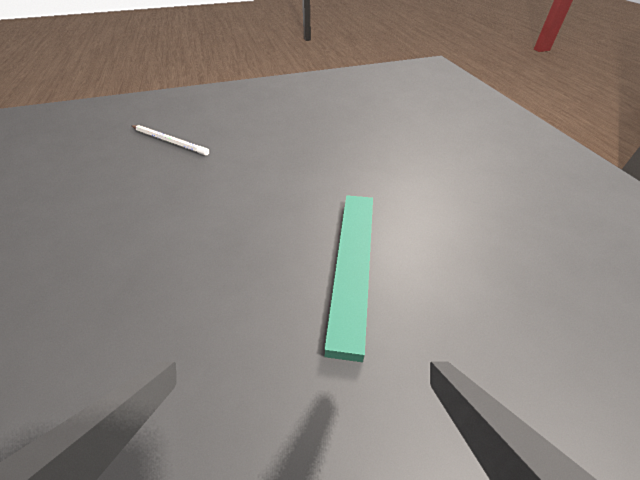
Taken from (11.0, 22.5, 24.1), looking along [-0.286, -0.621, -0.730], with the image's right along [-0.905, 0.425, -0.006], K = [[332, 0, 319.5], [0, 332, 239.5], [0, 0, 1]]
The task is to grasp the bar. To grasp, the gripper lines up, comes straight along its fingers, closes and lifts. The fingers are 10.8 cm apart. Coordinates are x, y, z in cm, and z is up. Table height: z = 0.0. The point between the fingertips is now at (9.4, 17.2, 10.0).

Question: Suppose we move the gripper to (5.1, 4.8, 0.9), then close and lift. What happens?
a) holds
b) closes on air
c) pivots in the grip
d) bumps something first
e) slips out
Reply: d

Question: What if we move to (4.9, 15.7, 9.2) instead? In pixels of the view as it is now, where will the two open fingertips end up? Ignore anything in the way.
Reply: (266, 313) and (479, 313)

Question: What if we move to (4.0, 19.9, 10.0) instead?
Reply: (317, 377) and (573, 376)

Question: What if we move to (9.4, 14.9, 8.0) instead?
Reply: (181, 347) and (393, 347)

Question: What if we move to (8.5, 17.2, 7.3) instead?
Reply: (211, 387) and (430, 387)

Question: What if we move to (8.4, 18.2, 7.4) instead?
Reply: (218, 404) and (447, 403)
